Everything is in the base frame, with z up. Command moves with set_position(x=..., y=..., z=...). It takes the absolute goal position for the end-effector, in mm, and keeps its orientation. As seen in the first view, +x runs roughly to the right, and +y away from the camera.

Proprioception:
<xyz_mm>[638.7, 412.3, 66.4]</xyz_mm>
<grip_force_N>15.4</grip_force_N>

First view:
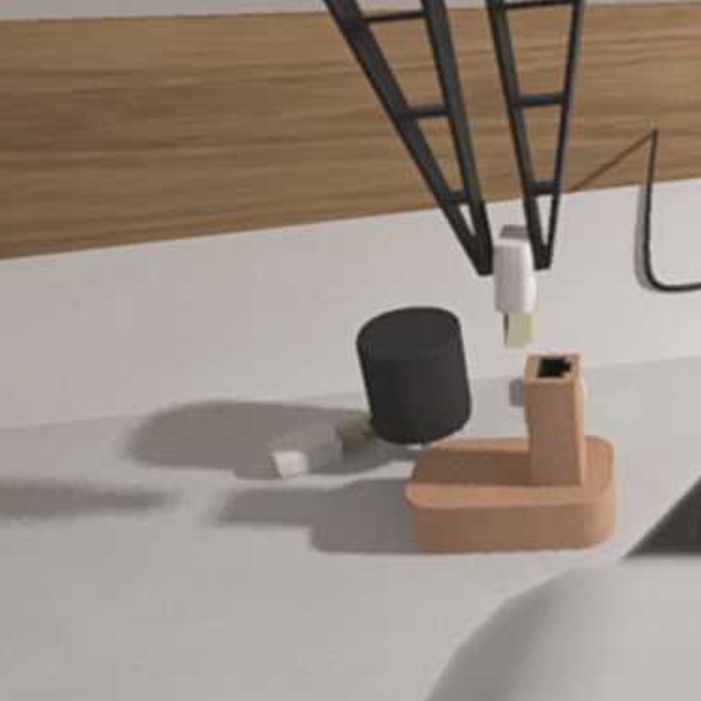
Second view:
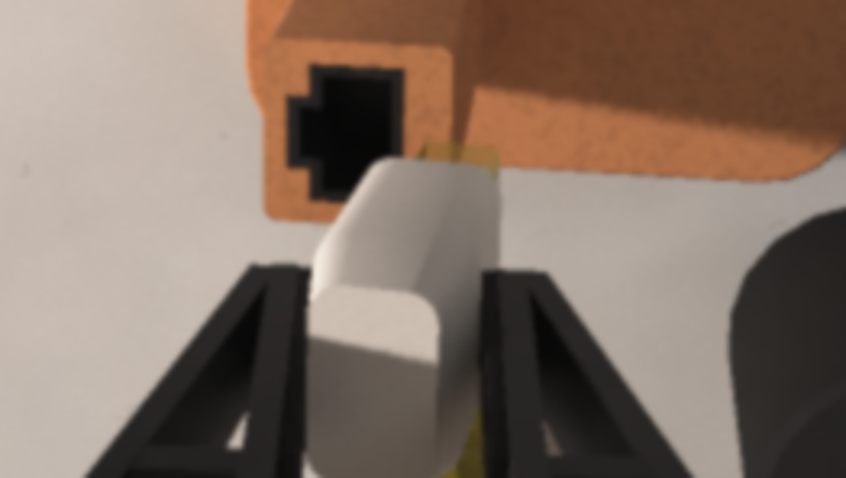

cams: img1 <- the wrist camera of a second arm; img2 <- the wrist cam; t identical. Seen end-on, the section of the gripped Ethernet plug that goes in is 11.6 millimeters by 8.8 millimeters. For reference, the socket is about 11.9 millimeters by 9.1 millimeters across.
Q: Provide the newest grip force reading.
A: 15.4 N
